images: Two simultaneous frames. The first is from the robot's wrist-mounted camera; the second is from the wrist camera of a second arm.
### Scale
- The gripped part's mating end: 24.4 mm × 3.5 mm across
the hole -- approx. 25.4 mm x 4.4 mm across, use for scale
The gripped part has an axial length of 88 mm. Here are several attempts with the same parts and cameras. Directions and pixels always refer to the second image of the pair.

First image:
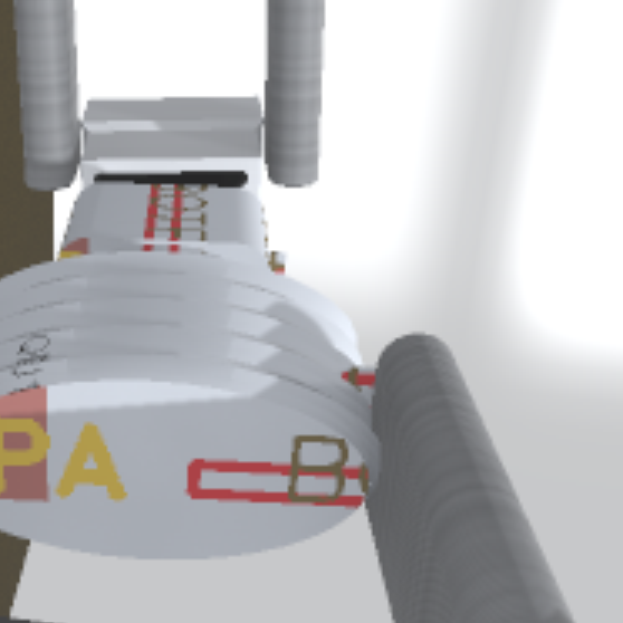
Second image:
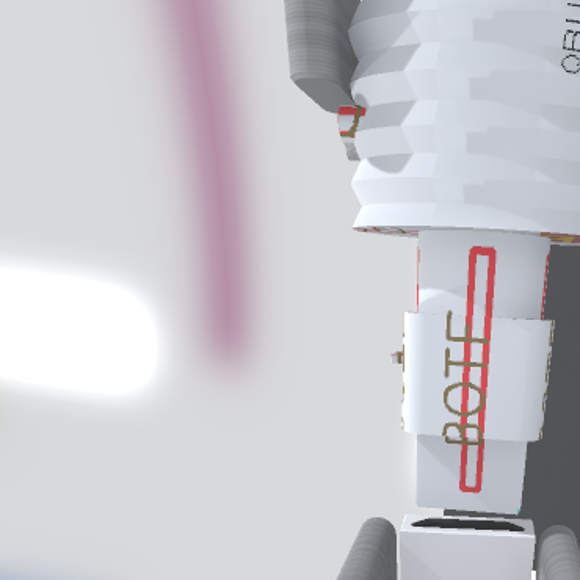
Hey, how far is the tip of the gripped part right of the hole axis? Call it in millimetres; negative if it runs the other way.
0
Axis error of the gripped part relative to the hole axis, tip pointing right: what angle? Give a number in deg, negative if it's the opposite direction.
-1.1
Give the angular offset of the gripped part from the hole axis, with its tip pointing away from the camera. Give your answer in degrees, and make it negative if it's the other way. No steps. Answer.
-1.8
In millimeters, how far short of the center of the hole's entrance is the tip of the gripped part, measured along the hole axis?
4 mm

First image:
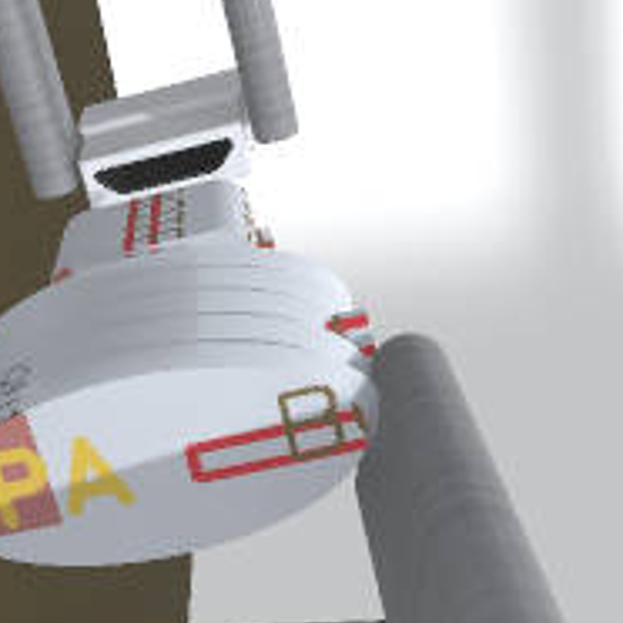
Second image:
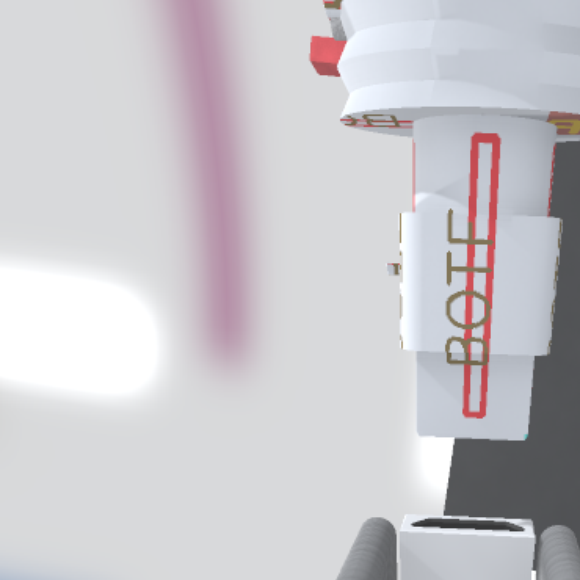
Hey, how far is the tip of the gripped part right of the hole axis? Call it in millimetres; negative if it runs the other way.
0
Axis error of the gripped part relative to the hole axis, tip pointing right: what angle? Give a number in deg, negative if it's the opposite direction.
-0.1
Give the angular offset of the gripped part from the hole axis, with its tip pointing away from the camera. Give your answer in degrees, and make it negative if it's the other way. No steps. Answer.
-0.2
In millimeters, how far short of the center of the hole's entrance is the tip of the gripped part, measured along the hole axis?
21 mm

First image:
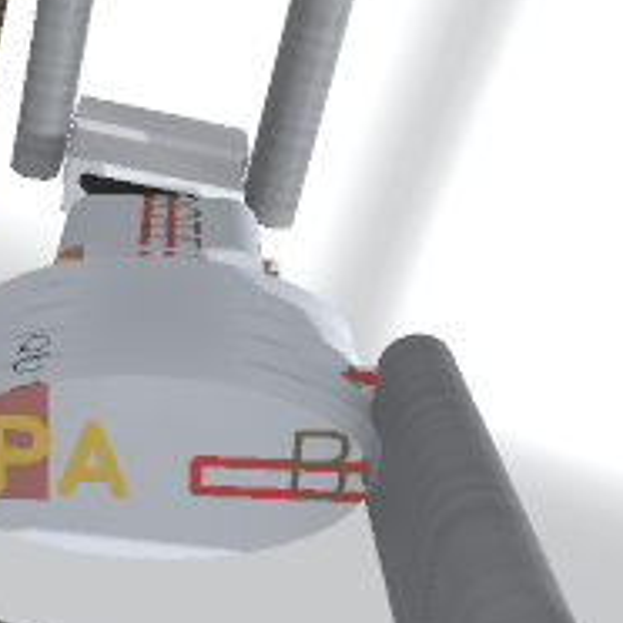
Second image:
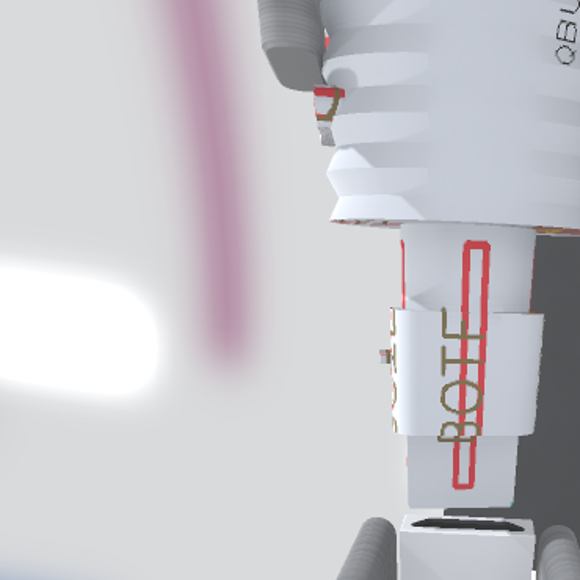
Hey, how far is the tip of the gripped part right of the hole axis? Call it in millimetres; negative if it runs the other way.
-2
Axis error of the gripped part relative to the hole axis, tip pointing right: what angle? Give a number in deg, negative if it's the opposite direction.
0.0
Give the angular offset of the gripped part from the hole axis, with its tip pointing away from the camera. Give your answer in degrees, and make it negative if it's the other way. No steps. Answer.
0.0
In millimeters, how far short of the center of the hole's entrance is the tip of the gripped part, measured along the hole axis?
5 mm
